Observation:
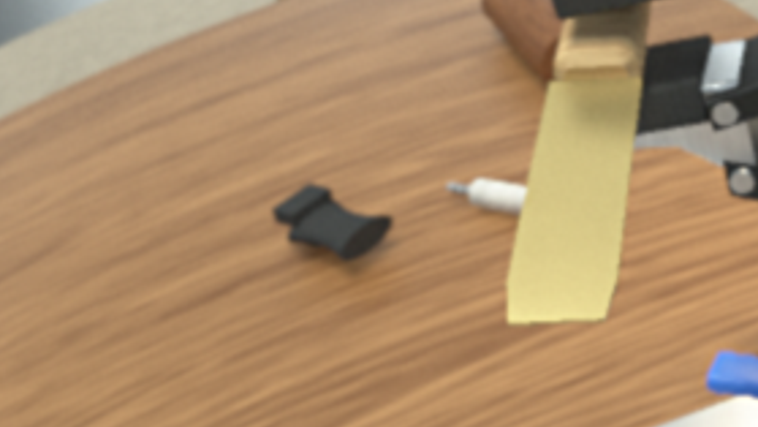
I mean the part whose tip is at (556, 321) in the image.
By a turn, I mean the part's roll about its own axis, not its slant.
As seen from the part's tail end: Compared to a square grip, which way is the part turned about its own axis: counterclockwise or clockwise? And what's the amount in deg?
11° counterclockwise
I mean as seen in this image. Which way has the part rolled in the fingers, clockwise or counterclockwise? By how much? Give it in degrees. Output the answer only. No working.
11° clockwise
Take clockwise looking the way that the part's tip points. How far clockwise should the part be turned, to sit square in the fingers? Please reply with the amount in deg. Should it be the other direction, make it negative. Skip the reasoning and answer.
11
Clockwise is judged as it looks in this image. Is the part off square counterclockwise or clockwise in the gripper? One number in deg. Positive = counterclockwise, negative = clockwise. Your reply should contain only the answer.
-11
